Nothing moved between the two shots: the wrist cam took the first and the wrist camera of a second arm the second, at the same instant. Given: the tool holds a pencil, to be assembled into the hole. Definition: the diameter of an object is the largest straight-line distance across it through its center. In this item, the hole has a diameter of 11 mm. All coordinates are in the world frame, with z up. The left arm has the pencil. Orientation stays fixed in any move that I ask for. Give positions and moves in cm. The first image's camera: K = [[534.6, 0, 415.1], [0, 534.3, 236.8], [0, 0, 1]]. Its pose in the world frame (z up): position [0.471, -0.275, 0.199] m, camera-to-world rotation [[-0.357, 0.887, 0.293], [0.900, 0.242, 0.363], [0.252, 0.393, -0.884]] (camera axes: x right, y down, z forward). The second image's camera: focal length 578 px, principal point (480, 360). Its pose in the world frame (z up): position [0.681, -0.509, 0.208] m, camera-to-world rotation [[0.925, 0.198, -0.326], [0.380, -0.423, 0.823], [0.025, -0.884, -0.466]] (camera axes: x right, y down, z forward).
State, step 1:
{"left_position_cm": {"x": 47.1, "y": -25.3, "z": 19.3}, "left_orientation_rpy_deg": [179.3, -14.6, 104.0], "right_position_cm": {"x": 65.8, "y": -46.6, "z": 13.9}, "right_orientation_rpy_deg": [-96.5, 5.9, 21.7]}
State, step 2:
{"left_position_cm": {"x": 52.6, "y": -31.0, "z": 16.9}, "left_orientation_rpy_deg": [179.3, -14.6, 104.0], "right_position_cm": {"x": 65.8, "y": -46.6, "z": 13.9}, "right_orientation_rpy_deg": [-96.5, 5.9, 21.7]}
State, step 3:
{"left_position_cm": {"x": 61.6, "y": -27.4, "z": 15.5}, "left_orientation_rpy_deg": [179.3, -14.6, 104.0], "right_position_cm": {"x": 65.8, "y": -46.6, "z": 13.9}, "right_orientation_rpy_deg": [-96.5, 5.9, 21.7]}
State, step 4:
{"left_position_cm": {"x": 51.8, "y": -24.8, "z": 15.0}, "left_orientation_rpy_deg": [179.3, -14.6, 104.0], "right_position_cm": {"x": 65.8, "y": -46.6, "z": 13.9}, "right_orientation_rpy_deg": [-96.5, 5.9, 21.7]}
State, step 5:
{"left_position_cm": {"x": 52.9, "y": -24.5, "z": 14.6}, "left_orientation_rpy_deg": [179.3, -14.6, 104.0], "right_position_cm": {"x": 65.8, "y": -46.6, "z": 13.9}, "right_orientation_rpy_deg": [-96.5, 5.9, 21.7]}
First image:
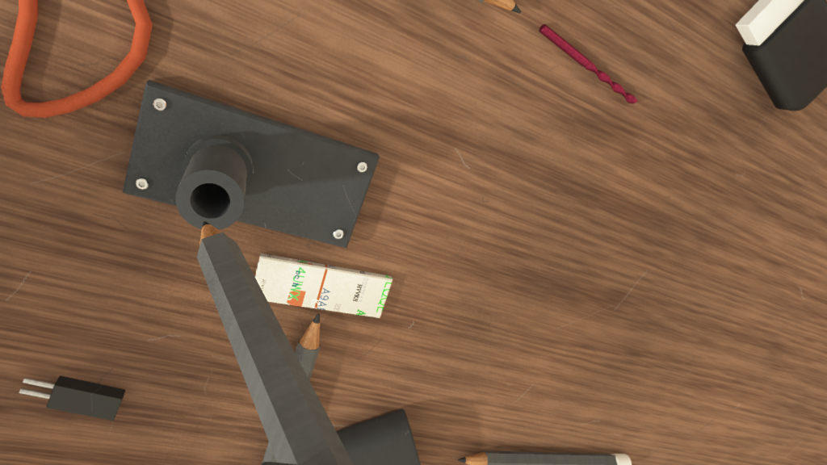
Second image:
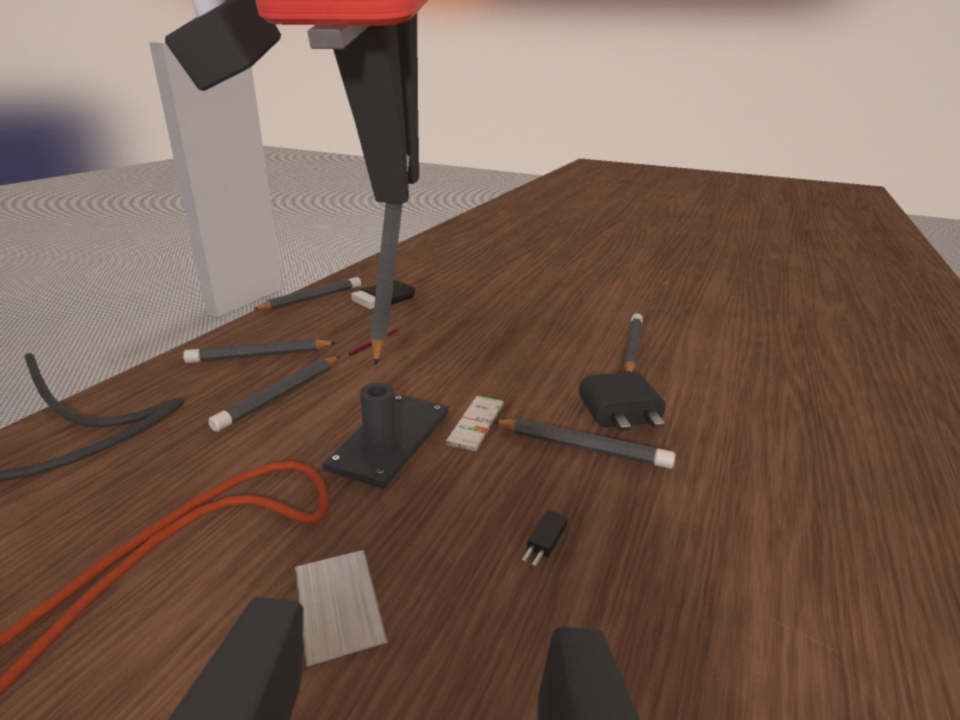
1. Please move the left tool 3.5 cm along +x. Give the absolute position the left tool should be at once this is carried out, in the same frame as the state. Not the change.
{"x": 56.4, "y": -24.5, "z": 14.6}
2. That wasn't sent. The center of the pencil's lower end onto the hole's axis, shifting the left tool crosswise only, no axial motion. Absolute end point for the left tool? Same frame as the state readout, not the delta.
{"x": 52.9, "y": -24.5, "z": 14.6}
